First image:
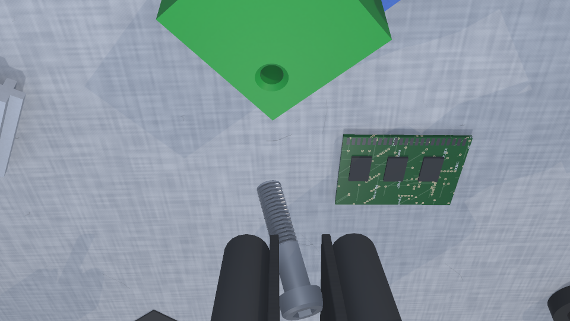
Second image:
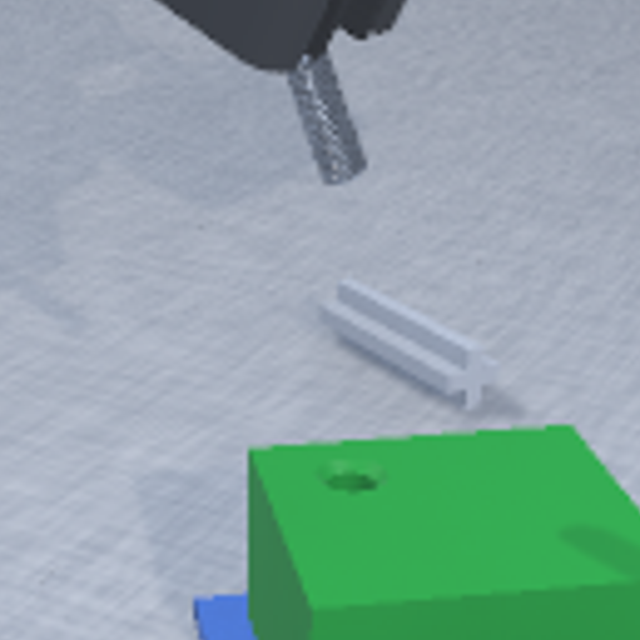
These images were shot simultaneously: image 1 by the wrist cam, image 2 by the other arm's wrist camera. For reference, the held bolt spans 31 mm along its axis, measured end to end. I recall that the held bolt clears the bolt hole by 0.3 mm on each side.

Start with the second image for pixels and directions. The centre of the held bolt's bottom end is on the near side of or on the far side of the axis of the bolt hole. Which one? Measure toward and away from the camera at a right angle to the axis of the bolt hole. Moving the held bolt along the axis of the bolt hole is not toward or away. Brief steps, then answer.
The second image: tip at [345, 174], bolt hole at [351, 474]
The first image: tip at [268, 186], bolt hole at [271, 77]
Let g be the gap along the axis, d the offset away from the second image's camera, and s the offset to the right in the second image
s ≈ -1.9 mm
In the second image it looks 35.9 mm out along the axis: 0.9 g + 0.44 d = 35.9
In the first image it looks -0.6 mm across the axis (right is positive): -0.88 d - 0.48 s = -0.6
Solving: g = 39.0 mm, d = 1.7 mm
Answer: far side

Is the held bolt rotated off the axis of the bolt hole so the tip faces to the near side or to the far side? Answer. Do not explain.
far side

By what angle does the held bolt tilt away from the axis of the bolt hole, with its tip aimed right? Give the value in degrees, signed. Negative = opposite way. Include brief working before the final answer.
Tip at [345, 174]
10 mm back along its center line: [318, 98]
If it were straight, that would be at [347, 91]
The difference has a component of 28.7 px left
At about 8.51 px/mm, that's 28.7 / 8.51 = 3.4 mm
Its rear end leans asin(3.4 / 10) = 20° that way, so its tip points right
Answer: 20
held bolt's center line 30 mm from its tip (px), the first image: [303, 309]
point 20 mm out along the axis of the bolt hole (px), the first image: [271, 124]
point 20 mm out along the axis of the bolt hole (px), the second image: [356, 330]
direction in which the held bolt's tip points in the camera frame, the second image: [0.35, 0.80, 0.49]
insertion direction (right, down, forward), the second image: [0.01, 0.89, 0.46]
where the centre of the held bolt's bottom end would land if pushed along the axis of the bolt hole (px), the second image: [337, 468]
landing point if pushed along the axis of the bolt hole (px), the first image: [269, 85]

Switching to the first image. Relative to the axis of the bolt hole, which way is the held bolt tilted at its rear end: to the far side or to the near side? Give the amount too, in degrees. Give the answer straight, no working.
far side, 15°
